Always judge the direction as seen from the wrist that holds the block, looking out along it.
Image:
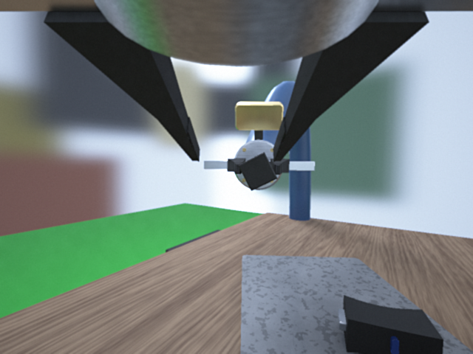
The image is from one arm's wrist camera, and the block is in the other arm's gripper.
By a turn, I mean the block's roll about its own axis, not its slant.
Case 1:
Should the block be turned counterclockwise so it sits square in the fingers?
yes
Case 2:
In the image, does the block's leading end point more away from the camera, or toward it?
toward
